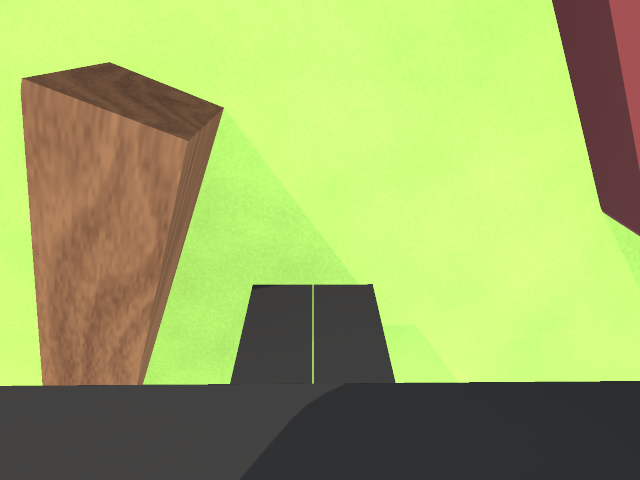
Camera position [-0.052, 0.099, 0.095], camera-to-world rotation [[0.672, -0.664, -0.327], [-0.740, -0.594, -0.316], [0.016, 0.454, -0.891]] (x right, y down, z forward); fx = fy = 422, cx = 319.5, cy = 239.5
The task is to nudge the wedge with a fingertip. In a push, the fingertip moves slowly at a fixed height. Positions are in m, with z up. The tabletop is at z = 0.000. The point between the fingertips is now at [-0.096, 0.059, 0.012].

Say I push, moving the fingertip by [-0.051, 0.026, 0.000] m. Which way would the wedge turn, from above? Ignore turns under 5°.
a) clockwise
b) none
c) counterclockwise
a
